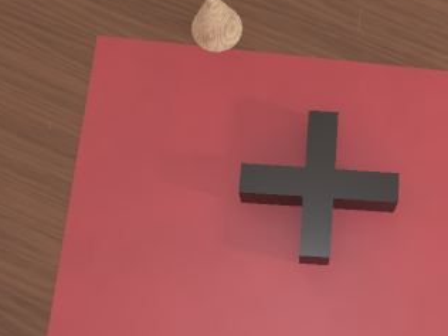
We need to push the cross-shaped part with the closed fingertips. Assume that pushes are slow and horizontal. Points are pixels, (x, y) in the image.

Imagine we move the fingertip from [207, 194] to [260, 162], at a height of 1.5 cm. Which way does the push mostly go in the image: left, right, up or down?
right

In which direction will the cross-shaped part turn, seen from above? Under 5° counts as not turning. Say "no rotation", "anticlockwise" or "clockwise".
clockwise
